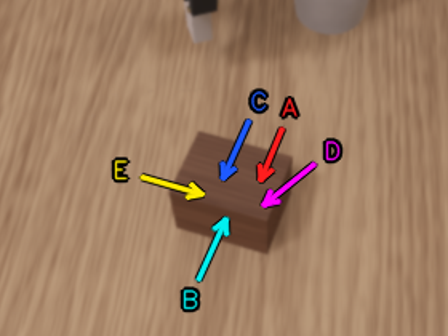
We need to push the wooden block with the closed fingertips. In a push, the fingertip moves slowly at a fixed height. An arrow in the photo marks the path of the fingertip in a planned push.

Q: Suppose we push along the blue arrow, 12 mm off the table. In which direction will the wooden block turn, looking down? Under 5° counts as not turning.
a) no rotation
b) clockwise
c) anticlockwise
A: c
